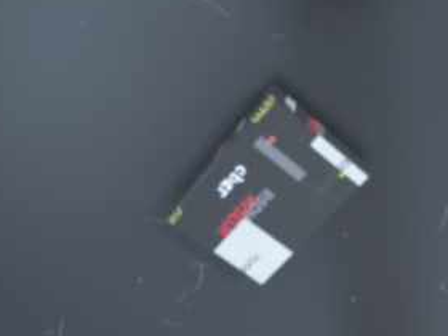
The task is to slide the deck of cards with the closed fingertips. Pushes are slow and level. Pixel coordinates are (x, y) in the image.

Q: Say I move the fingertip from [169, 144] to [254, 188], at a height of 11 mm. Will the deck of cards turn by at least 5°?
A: No.
